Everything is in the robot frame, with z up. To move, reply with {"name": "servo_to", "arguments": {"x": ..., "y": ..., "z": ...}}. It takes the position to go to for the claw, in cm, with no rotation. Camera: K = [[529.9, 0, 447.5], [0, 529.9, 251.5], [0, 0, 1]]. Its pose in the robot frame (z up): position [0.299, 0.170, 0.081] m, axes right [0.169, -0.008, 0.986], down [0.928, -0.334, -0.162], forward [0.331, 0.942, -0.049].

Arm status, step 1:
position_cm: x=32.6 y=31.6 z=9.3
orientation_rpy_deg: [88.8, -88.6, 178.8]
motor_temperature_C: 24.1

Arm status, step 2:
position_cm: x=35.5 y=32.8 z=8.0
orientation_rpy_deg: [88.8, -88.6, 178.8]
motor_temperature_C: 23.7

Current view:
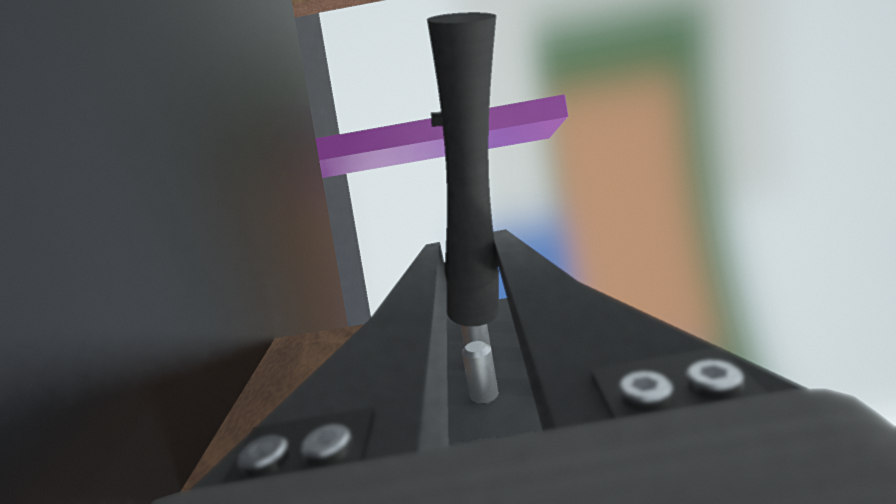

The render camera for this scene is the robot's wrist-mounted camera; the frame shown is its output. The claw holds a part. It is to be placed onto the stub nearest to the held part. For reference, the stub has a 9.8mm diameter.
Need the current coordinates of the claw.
x=35.5 y=32.8 z=8.0
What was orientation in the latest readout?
[88.8, -88.6, 178.8]
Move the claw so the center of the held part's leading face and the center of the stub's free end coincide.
{"name": "servo_to", "arguments": {"x": 36.8, "y": 32.8, "z": 7.9}}
